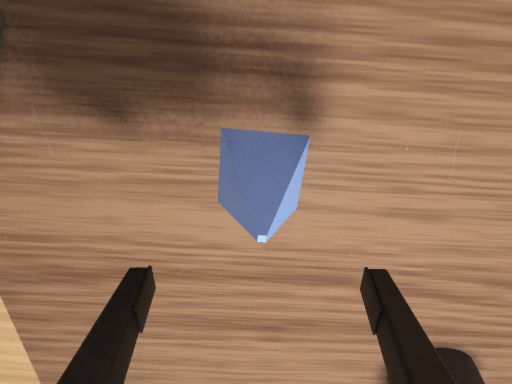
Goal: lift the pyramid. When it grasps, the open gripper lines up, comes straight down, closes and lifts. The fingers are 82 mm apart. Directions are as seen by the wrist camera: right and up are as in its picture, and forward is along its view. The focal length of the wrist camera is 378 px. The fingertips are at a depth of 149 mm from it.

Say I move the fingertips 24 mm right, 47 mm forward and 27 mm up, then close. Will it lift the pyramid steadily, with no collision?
Yes.

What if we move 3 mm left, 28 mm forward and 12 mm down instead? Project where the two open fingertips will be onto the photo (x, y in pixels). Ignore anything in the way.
(164, 289) and (339, 290)
